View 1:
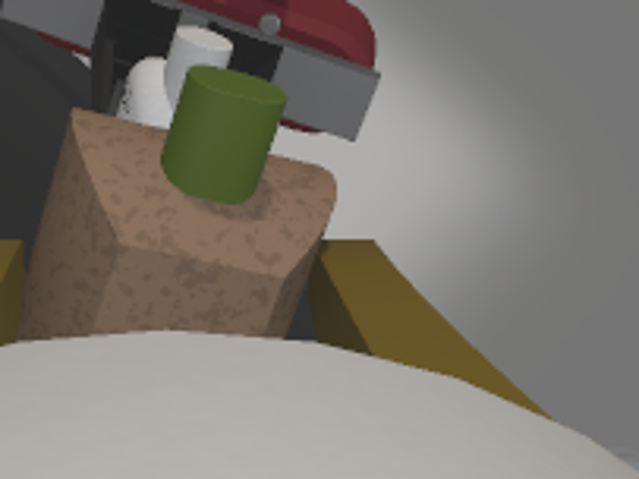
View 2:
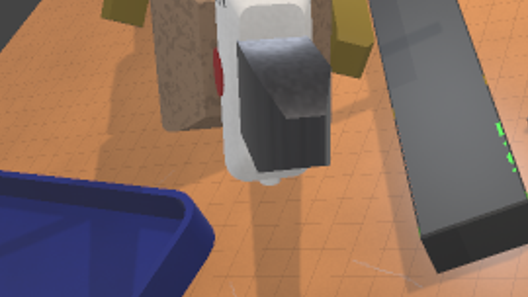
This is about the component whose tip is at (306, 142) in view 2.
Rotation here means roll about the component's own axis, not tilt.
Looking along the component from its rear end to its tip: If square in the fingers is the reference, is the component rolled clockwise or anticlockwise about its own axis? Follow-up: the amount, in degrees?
Clockwise, 16°
